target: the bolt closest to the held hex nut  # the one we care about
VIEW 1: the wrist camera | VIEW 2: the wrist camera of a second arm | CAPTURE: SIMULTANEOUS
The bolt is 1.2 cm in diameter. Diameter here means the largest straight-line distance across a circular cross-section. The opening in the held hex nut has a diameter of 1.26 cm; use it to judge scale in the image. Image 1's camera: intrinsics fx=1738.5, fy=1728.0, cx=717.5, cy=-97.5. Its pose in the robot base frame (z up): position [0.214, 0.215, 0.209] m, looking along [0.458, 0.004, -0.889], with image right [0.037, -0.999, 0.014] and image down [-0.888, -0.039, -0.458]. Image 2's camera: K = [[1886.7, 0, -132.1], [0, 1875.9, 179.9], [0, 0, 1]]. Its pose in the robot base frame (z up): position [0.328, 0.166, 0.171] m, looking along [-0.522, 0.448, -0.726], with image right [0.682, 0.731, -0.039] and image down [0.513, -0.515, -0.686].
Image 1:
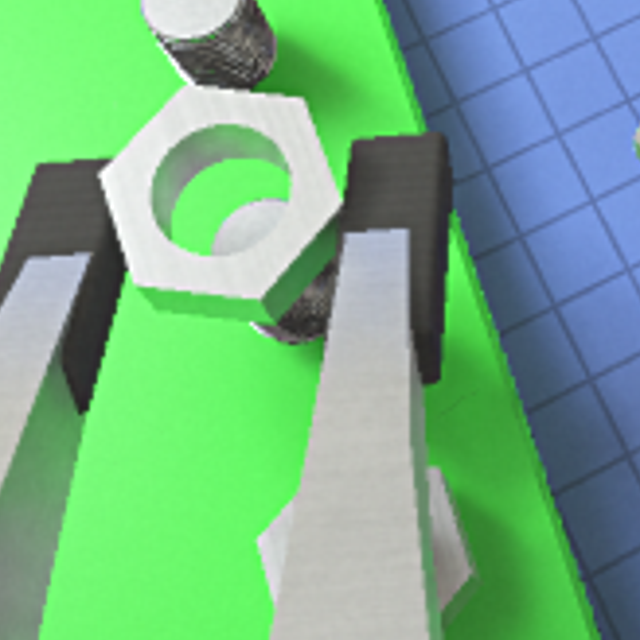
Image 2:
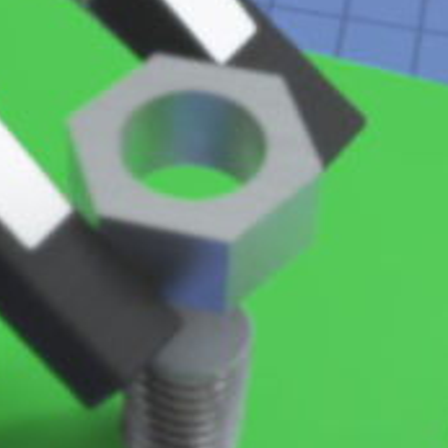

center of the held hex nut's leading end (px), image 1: [238, 220]
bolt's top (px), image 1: [264, 250]
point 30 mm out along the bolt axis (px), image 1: [191, 156]
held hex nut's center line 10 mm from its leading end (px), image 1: [221, 189]
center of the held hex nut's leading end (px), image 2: [188, 219]
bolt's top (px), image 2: [191, 325]
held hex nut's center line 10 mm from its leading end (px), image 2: [191, 145]
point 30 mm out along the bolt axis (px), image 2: [222, 99]
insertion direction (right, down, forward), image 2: [0.04, 0.69, 0.73]
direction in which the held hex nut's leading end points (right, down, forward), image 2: [0.10, 0.65, 0.75]
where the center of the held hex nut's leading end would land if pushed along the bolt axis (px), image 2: [175, 323]
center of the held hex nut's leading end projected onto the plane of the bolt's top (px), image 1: [271, 262]

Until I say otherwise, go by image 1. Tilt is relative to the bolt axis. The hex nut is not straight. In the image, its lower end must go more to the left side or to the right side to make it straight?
right

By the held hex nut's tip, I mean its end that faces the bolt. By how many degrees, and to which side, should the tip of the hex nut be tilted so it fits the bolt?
4.3° to the right

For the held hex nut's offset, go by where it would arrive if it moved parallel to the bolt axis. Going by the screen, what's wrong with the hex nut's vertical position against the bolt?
It's low

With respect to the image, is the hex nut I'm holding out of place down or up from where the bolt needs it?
down
